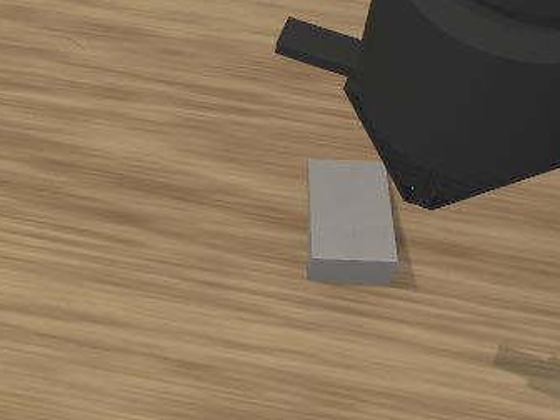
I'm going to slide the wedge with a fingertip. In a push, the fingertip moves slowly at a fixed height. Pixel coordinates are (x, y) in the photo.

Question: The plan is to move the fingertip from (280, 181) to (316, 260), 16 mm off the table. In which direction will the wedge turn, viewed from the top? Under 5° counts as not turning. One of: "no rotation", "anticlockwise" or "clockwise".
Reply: anticlockwise
